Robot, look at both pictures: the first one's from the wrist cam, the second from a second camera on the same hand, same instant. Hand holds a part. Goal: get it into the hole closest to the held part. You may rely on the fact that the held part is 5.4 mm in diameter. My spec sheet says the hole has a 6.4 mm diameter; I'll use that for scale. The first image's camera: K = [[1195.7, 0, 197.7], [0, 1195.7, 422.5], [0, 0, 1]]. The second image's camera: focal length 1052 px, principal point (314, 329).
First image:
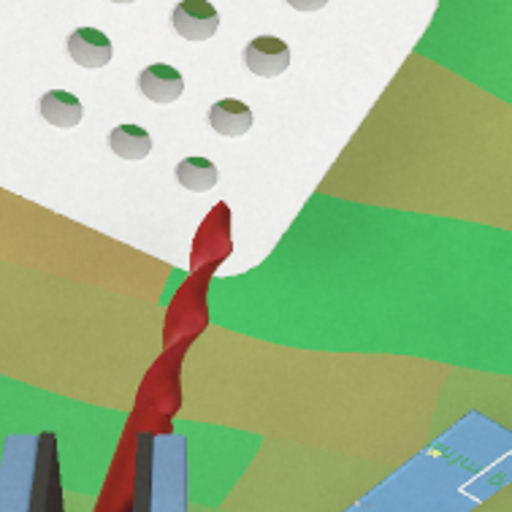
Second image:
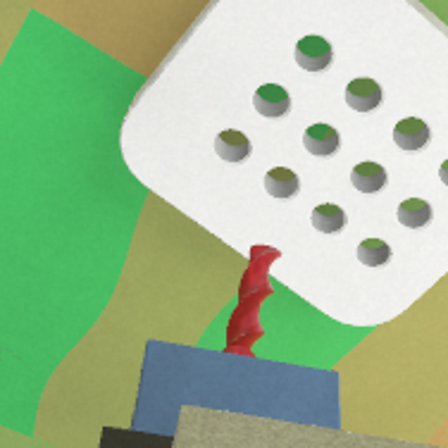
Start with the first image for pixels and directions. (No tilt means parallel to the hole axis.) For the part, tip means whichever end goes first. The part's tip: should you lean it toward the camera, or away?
away
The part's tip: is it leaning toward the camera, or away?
toward
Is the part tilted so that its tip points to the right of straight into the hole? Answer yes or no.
yes
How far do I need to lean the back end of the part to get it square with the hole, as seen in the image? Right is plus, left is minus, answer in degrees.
7°
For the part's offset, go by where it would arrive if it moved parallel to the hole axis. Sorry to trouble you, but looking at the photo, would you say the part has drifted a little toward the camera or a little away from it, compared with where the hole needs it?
away
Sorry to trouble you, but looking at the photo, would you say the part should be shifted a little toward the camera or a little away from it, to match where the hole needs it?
toward
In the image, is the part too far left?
No
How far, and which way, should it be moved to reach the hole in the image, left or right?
1 mm left
